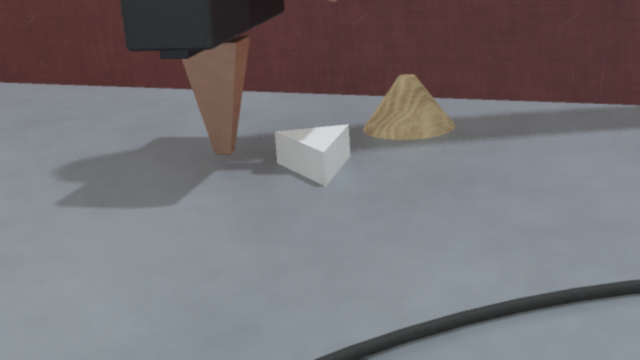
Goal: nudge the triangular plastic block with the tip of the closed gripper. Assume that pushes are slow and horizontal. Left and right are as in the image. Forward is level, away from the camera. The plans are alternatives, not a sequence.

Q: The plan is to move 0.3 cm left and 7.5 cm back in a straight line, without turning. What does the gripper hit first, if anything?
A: Nothing

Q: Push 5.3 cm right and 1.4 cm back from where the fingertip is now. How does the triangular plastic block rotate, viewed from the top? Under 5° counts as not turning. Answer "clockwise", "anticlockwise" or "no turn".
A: clockwise

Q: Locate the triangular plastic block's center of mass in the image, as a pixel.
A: (316, 151)

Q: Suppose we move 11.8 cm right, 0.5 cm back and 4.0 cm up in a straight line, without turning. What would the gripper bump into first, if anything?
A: The triangular plastic block

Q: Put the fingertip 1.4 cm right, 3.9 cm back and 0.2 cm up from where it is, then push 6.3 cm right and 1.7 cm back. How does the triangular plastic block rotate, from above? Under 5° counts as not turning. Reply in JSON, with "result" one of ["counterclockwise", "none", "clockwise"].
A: {"result": "counterclockwise"}

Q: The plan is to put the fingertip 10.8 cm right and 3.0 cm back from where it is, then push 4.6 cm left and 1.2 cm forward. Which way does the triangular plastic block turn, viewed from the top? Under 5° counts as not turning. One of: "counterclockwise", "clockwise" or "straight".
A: straight

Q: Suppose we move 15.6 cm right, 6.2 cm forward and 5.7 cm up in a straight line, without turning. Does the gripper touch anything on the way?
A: No.

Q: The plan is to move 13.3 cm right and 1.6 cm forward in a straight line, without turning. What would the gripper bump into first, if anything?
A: The triangular plastic block
